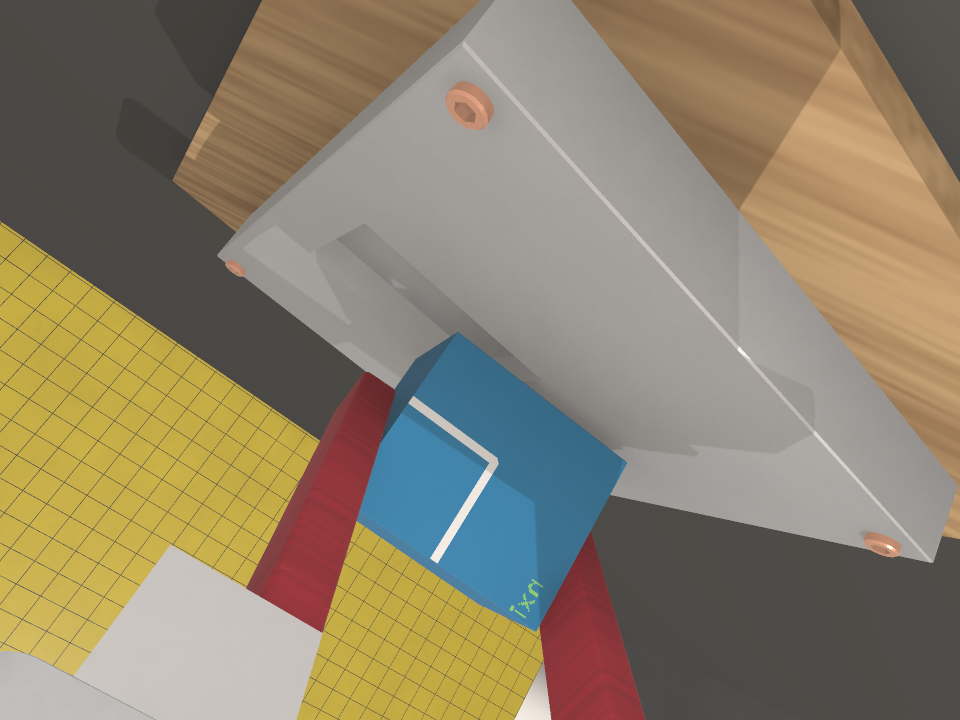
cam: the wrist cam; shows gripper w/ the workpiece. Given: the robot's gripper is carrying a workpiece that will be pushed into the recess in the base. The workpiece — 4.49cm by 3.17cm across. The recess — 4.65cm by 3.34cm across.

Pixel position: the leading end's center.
[514, 407]
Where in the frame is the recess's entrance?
[420, 315]
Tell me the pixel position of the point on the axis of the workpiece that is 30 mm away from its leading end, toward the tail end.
[441, 523]
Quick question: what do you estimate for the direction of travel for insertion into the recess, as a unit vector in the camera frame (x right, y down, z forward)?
[0.50, -0.80, 0.32]
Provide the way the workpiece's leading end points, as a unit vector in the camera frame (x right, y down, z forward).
[0.52, -0.78, 0.34]
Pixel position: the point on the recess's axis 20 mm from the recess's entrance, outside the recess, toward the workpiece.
[367, 394]
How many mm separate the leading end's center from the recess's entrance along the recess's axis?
2.2 mm
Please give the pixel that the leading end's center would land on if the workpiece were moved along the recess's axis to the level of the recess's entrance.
[519, 398]
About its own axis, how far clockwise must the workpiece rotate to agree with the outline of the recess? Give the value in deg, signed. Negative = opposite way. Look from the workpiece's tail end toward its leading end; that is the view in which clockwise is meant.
13
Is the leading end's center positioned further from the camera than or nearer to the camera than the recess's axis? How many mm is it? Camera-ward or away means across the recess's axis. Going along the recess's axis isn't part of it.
Further, 12.0 mm
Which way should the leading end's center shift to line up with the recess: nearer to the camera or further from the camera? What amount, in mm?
Nearer, 12.0 mm
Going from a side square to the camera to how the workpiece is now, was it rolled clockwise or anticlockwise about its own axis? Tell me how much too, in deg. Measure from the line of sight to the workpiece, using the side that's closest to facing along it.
Clockwise, 16°
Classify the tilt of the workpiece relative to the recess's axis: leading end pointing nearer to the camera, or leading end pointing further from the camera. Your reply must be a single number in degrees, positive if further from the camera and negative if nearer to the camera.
1
